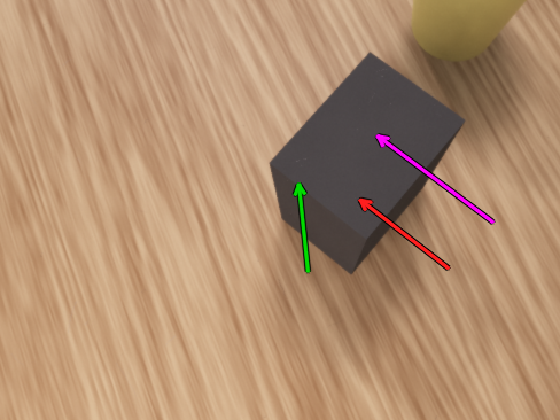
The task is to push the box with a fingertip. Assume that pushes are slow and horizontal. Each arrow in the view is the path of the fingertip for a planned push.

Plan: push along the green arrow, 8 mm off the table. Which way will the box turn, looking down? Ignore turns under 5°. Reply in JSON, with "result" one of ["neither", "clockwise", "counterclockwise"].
{"result": "clockwise"}
